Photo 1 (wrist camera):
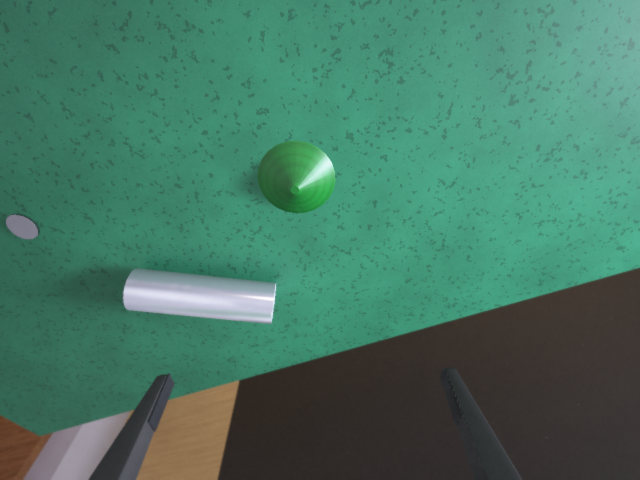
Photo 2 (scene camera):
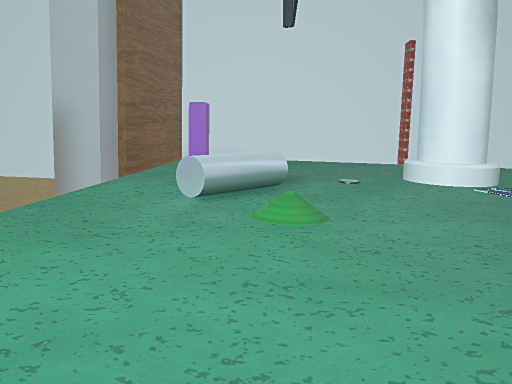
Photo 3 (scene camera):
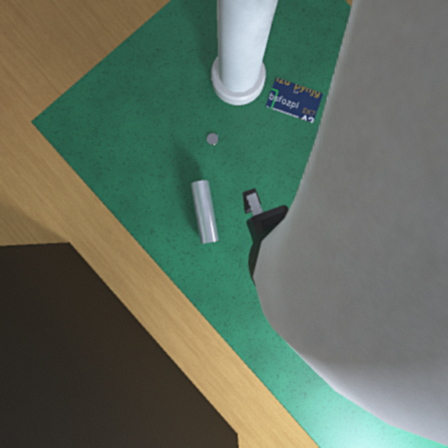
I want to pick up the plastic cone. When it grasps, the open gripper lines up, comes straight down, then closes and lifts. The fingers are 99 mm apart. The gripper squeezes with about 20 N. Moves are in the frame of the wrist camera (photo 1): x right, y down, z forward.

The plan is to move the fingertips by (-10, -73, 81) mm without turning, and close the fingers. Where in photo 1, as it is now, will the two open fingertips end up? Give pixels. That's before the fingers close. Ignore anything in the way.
(214, 205) and (376, 199)

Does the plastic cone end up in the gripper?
No.
